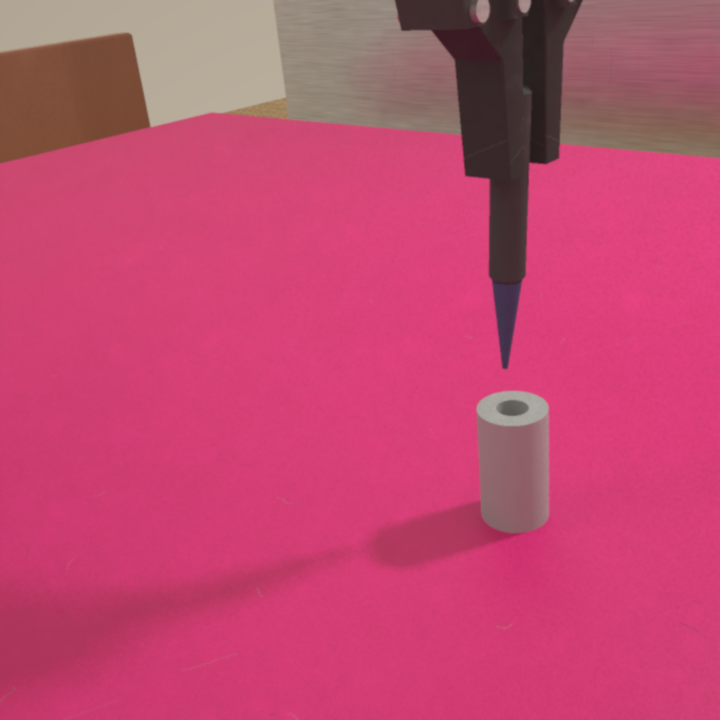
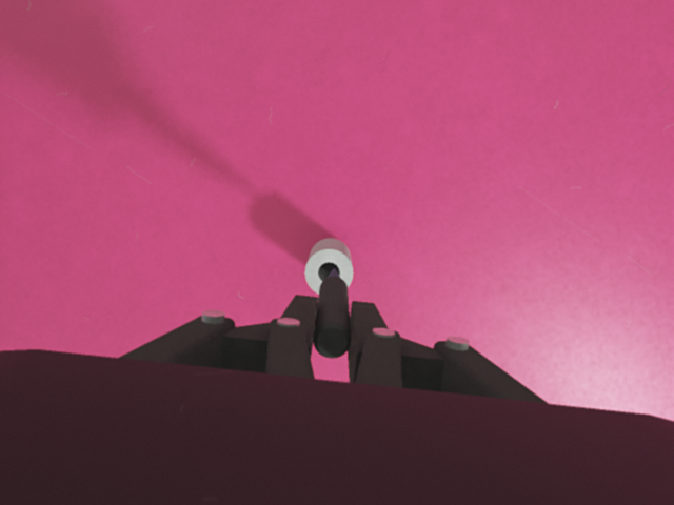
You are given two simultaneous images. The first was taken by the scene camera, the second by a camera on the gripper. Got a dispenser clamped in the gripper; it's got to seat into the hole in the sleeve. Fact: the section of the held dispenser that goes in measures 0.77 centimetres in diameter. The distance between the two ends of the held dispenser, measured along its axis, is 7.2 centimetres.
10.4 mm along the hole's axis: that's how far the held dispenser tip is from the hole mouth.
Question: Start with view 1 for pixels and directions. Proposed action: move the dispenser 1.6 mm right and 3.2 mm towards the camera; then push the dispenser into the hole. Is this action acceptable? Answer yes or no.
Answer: No. Swing the dispenser's back end 2° left, pivoting on its tip. Then make that move, and slide it straight in.
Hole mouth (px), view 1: (512,407)
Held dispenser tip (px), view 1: (505,367)
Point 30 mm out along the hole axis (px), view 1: (509,304)
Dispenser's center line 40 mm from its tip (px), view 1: (508,223)
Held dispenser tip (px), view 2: (334,270)
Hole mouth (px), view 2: (329,272)
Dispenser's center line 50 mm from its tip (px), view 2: (332,312)
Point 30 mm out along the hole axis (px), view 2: (327,290)
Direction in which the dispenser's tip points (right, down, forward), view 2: [0.00, -0.20, 0.98]
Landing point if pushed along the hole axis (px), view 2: (334,265)
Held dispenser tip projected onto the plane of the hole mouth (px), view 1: (506,402)

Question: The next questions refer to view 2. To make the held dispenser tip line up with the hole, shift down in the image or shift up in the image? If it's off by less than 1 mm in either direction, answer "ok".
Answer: Down
